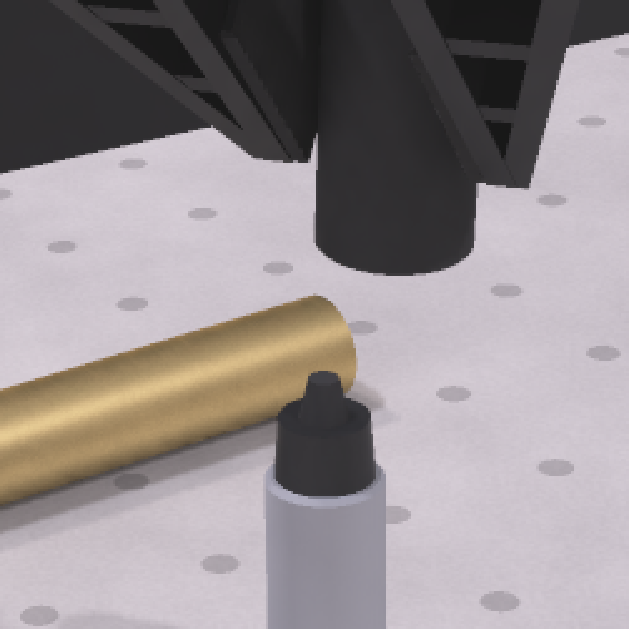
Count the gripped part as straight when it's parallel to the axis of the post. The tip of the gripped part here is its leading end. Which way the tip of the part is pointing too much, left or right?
It points too much to the left.
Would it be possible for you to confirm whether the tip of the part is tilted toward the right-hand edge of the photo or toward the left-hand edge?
It is tilted toward the left-hand edge.
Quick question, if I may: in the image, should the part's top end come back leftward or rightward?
It should come back 2° leftward.
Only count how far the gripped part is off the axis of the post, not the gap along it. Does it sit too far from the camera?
No.
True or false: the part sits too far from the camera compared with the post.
False
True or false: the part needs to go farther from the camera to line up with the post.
True
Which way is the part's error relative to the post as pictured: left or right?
Right
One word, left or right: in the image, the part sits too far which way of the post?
right
